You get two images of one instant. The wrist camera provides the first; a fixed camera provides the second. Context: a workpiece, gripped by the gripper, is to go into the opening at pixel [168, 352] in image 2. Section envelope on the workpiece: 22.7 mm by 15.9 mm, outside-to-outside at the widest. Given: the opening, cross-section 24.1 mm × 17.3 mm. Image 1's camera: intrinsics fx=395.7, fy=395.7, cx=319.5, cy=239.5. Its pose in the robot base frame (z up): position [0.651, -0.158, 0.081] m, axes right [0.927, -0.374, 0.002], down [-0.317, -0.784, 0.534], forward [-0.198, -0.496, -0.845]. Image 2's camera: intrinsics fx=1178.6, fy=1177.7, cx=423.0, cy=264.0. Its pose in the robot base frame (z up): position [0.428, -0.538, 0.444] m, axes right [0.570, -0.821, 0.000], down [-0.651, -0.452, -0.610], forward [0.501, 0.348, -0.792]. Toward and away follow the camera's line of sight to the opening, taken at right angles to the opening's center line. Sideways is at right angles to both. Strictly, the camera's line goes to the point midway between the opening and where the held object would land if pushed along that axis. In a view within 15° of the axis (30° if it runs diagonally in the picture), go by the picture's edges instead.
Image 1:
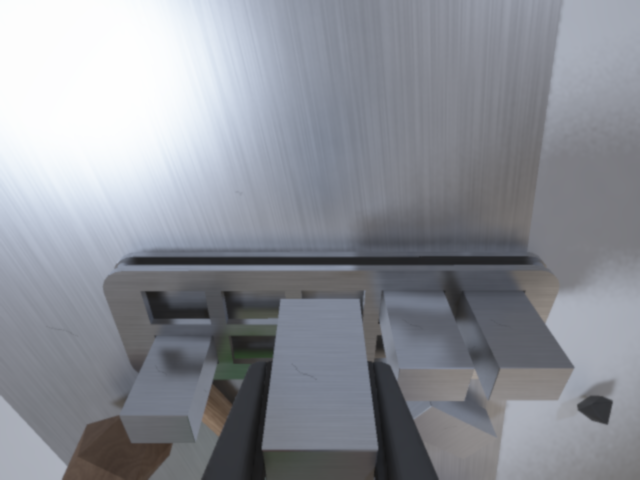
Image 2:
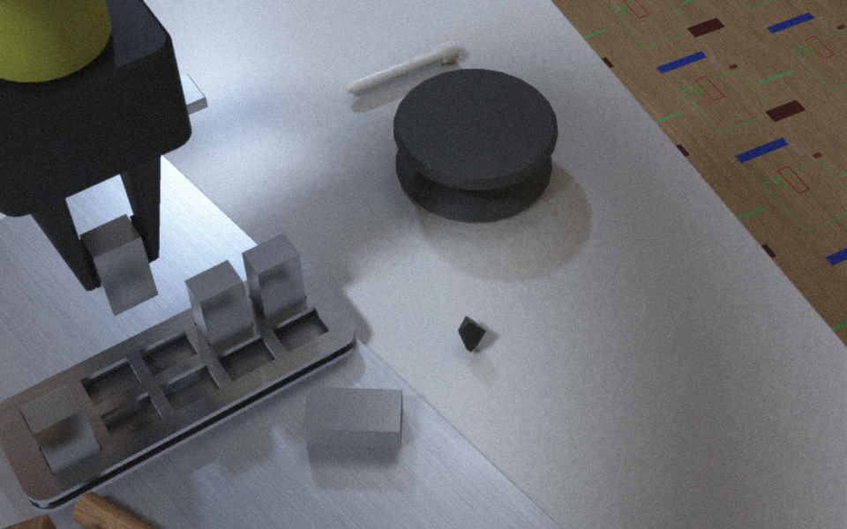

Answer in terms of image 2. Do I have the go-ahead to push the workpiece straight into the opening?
Not yet. Shift the workpiece 9 mm right and 19 mm closer to the camera. Then slide it straight in.
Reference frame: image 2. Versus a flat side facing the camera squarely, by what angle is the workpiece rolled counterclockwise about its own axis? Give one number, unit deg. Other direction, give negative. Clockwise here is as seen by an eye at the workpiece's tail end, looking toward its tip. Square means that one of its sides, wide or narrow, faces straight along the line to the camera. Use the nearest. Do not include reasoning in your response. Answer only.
10
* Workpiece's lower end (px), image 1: (319,318)
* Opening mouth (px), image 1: (332,307)
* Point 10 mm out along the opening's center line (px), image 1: (333,326)
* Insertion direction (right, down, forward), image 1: [0.00, -0.53, 0.85]
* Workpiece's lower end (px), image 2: (129,294)
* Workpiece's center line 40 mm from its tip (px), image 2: (111,242)
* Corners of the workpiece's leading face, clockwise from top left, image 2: (100,293), (144,272), (158,295), (114,316)
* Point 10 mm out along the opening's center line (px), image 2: (164,340)
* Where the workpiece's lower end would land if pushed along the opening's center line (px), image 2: (140,327)
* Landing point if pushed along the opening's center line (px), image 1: (319,264)
